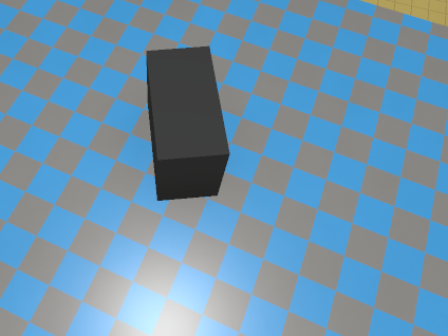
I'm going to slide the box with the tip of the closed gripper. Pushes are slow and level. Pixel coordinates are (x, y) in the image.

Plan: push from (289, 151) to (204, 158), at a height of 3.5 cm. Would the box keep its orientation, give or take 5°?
No
